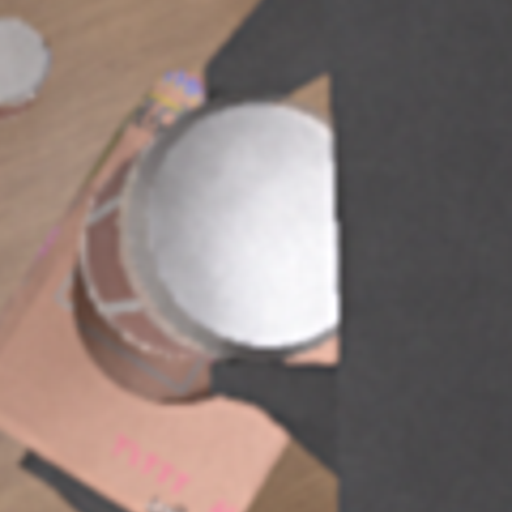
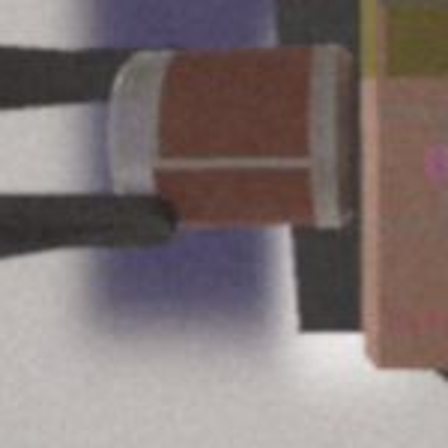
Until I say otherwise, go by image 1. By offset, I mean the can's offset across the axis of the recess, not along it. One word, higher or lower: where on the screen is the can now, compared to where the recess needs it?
higher
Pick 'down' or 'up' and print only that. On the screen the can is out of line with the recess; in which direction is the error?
up
